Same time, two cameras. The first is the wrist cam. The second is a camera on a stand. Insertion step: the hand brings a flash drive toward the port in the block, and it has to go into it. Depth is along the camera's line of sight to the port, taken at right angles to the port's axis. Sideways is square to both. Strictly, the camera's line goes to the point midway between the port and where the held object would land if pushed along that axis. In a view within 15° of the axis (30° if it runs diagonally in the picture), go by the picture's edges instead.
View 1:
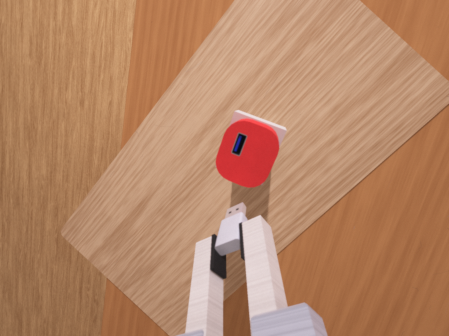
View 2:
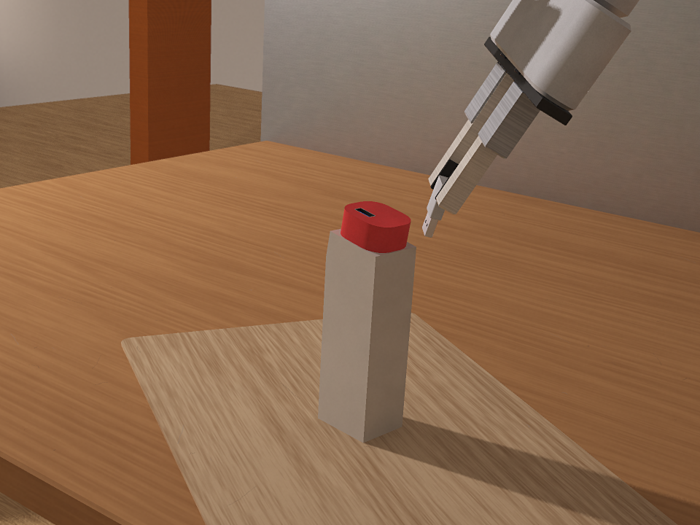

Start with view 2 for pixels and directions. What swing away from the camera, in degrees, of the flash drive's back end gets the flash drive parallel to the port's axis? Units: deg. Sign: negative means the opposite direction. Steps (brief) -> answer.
If it were straight, the flash drive would be seen about 69° from end-on
It's seen about 69° from end-on
Its back end leans 69 - 69 = 0°
Answer: 0
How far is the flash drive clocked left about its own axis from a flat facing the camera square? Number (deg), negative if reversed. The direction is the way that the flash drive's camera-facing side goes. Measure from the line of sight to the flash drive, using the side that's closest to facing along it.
-16
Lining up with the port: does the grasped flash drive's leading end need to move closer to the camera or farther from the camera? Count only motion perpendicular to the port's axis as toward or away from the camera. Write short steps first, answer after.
View 2: tip at [426, 232], port at [365, 212]
View 1: tip at [236, 208], port at [239, 144]
Let g be the gap along the axis, d the offset away from view 2's camera, and s the offset to the right in view 2
s ≈ 37.8 mm
In view 2 it looks -5.4 mm out along the axis: 0.94 g + 0.35 d - 0.01 s = -5.4
In view 1 it looks 33.0 mm out along the axis: 0.24 g - 0.81 d + 0.53 s = 33.0
Solving: g = 0.6 mm, d = -15.8 mm
Answer: farther
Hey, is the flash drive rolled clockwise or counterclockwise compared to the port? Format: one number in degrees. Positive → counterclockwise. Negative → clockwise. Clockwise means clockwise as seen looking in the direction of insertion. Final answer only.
-39
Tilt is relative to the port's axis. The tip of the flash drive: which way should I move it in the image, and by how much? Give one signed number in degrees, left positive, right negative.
-8°
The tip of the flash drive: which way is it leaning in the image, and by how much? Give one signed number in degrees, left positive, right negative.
8°
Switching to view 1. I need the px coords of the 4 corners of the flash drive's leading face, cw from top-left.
[226, 209], [242, 201], [246, 207], [230, 214]
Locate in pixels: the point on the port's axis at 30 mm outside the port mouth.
[229, 157]
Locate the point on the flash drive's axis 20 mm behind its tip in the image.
[232, 229]
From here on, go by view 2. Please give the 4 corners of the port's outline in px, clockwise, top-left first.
[355, 209], [360, 208], [375, 215], [369, 216]
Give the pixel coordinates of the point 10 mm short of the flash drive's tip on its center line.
[432, 217]
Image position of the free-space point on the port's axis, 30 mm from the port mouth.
[373, 165]
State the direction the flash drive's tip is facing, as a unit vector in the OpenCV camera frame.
[-0.29, 0.86, 0.41]
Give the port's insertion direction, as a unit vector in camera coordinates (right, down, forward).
[-0.16, 0.90, 0.40]
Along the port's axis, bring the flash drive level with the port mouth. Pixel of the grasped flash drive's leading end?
[426, 233]
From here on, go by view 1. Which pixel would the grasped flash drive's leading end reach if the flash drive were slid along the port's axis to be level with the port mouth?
[236, 207]
